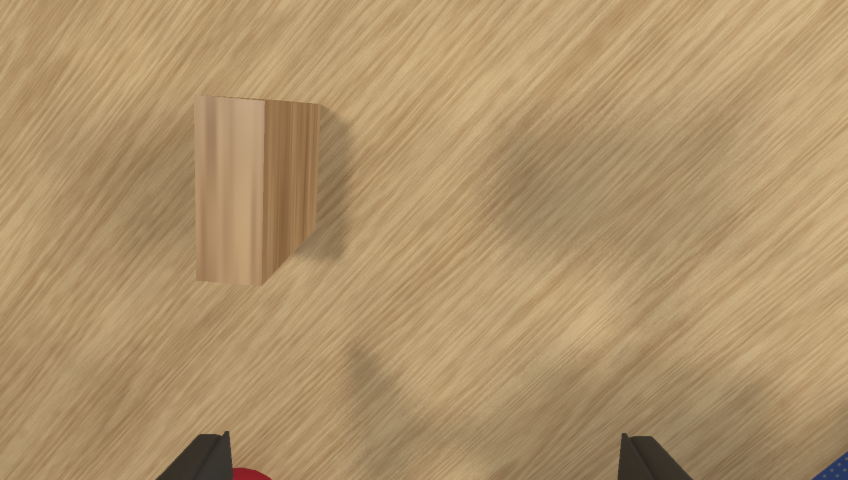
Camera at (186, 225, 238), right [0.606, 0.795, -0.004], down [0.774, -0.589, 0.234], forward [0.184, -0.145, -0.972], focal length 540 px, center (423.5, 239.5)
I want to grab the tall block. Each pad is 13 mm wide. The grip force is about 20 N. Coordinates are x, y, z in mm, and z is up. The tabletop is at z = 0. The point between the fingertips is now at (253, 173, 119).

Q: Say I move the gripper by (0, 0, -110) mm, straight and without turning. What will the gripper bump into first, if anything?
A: Nothing

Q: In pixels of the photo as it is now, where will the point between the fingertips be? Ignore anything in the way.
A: (425, 303)

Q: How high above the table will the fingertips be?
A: 9 mm

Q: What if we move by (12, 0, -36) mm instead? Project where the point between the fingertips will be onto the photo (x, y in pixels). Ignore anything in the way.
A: (449, 412)
